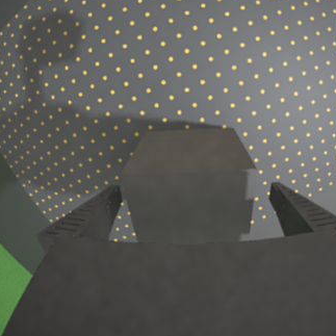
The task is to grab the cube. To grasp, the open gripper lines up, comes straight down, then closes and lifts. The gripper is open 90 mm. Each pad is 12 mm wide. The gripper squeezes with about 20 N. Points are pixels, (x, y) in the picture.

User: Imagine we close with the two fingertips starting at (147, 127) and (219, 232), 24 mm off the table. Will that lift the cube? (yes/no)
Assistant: yes
